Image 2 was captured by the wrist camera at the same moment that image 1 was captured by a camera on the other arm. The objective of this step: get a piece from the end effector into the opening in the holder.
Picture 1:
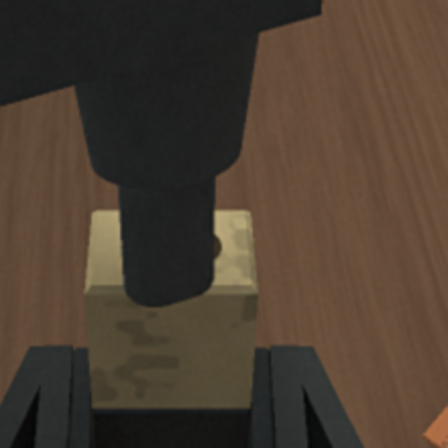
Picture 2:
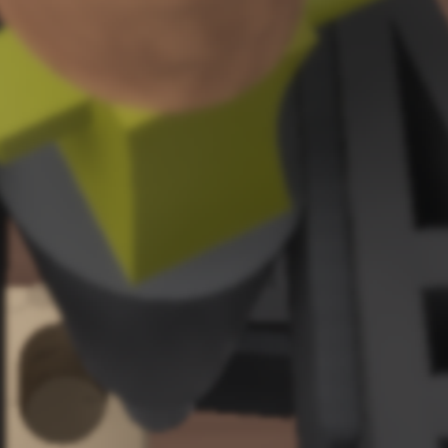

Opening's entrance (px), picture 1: (171, 246)
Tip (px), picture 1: (169, 284)
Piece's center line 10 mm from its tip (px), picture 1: (165, 135)
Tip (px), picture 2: (149, 380)
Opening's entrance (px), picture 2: (62, 382)
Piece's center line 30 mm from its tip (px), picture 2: (143, 137)
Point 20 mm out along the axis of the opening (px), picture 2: (48, 230)
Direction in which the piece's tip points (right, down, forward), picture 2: [0.02, 0.47, 0.88]
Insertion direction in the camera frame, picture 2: [0.00, 0.49, 0.87]
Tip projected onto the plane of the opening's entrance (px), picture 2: (149, 383)
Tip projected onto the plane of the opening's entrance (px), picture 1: (169, 290)
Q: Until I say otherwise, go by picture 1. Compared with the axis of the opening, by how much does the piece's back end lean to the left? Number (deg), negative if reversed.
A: 1.1
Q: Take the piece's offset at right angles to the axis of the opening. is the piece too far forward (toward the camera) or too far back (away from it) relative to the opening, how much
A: too far forward, 4.3 mm
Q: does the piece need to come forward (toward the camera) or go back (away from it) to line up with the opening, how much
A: back, 4.3 mm
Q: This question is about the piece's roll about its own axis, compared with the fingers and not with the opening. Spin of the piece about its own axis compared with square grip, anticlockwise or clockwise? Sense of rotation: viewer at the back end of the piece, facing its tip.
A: Anticlockwise
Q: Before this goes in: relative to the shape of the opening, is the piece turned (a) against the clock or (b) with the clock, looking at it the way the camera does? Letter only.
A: a
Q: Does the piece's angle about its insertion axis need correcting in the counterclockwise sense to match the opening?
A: No.
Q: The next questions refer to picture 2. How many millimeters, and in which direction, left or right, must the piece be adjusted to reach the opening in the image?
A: 4.3 mm, left
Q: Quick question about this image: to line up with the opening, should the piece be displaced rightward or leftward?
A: It should be displaced leftward.
